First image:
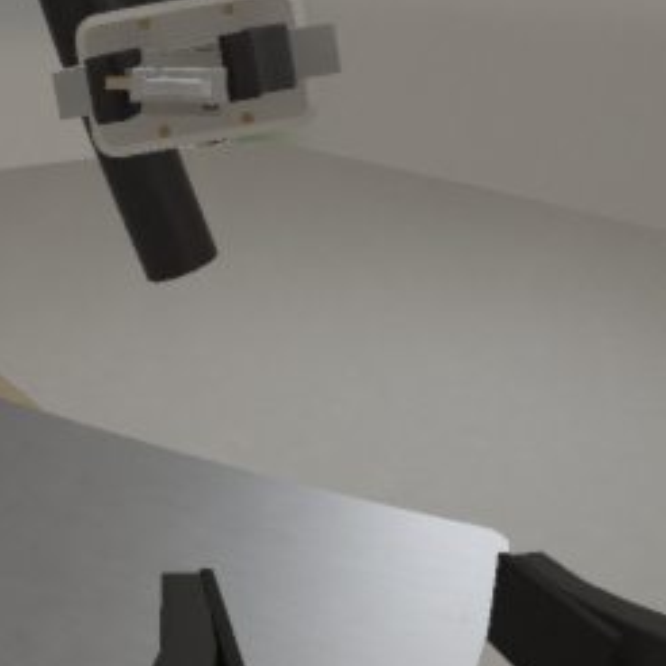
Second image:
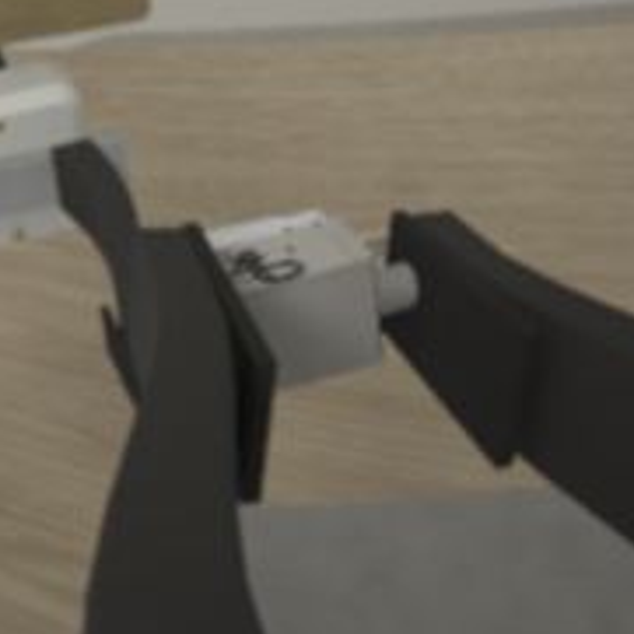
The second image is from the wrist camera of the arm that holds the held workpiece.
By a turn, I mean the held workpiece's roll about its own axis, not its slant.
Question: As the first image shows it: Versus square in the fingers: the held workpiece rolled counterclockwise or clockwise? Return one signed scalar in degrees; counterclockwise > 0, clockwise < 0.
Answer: -11
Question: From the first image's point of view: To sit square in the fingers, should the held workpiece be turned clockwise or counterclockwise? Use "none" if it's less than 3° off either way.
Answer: Counterclockwise
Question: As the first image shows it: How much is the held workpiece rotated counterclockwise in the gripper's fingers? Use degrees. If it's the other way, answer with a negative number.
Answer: -11
